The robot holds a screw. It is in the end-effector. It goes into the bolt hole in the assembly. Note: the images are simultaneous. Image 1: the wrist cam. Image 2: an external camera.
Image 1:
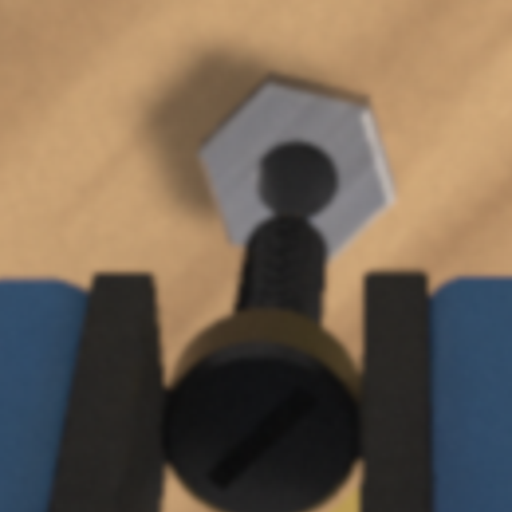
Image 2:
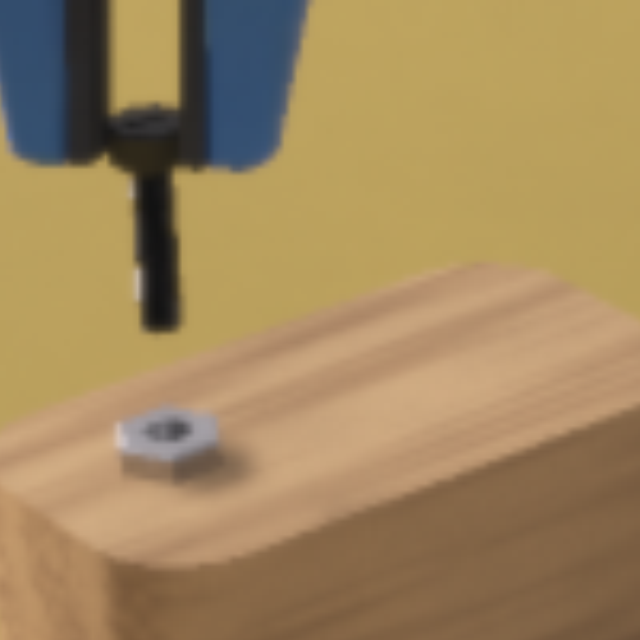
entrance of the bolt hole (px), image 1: [296, 180]
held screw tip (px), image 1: [286, 251]
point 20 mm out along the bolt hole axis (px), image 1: [275, 329]
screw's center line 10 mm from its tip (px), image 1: [275, 334]
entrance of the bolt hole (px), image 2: [168, 430]
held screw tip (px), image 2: [162, 325]
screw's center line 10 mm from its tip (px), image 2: [155, 223]
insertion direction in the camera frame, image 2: [0.05, 0.83, 0.55]
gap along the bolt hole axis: 10.6 mm
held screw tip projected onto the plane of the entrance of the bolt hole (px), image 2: [168, 430]
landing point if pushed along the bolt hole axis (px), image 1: [296, 180]
